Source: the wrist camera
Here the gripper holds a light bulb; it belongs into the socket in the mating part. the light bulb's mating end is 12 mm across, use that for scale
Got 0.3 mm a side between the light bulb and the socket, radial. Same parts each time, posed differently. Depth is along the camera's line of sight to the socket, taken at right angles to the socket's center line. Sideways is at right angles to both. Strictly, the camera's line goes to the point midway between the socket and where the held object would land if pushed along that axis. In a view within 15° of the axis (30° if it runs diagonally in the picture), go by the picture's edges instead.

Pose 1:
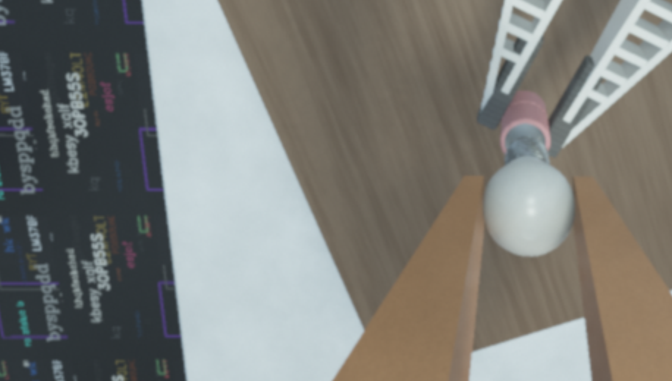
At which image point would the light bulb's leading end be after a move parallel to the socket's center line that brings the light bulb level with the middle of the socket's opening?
[525, 131]

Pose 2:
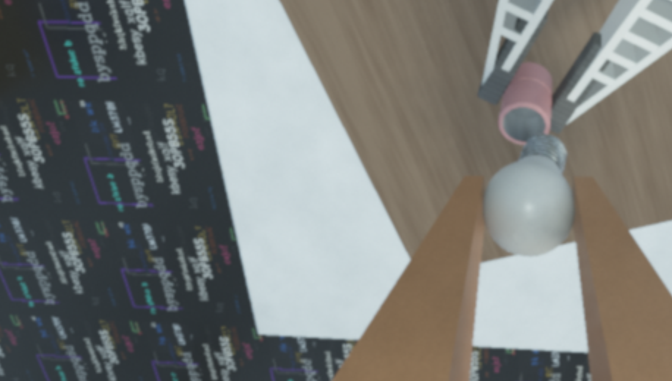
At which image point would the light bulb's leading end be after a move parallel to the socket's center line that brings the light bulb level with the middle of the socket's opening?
[546, 128]

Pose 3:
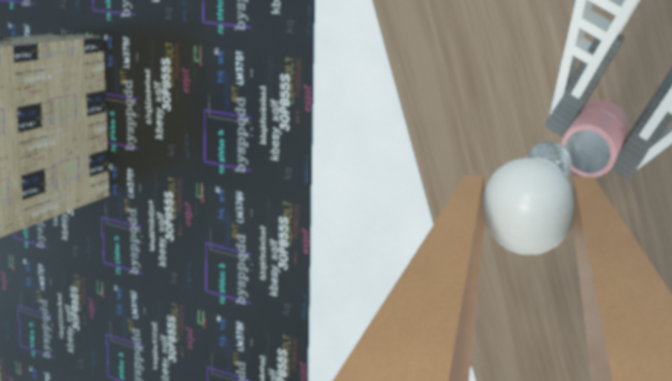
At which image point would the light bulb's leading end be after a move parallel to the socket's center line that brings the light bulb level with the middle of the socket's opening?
[552, 156]

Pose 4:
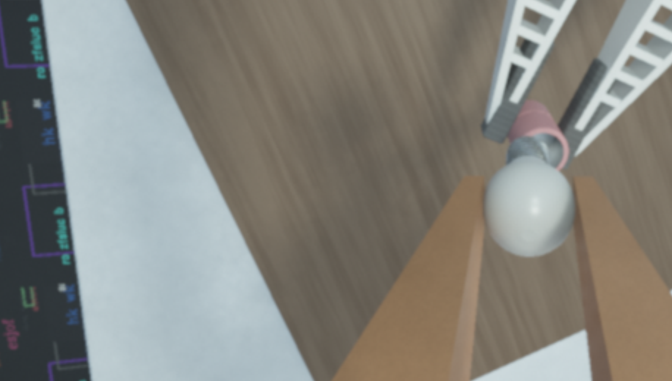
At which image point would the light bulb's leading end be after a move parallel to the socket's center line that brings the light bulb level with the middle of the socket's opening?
[527, 152]

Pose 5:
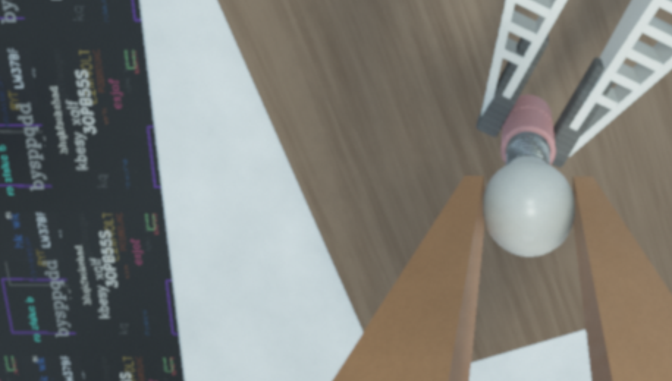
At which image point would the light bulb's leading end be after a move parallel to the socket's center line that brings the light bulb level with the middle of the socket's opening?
[528, 151]

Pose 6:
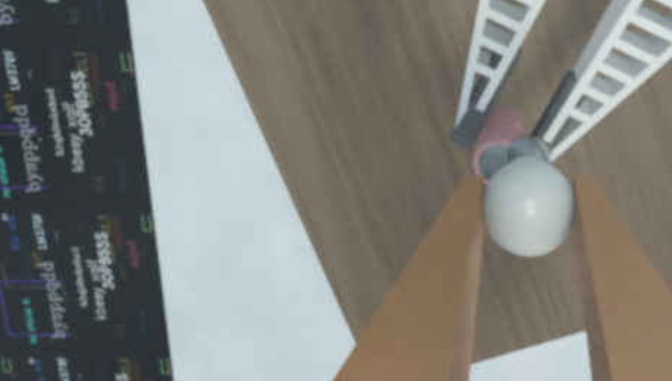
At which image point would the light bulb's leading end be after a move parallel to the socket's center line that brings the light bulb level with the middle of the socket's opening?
[528, 154]

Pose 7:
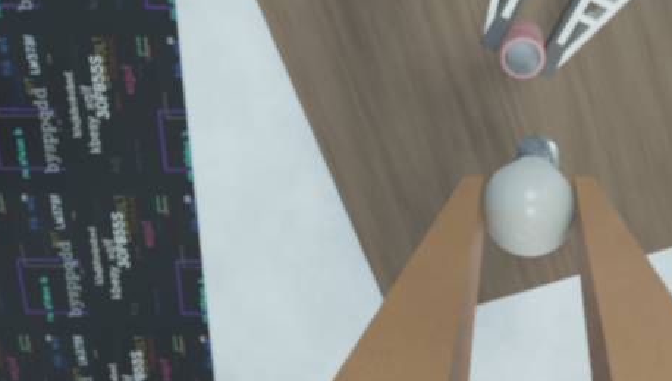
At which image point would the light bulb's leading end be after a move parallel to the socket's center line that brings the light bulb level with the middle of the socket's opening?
[535, 93]

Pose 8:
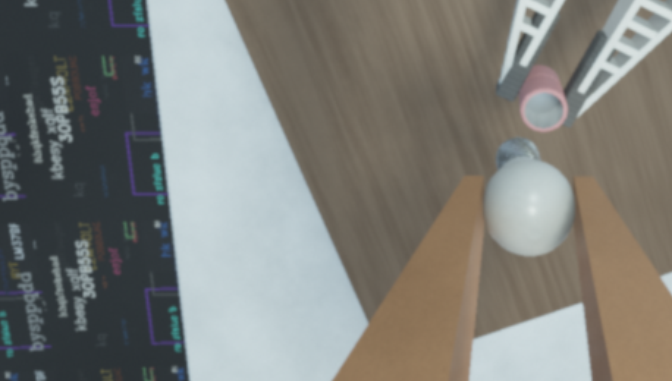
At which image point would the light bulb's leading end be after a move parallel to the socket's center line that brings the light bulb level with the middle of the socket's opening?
[513, 115]
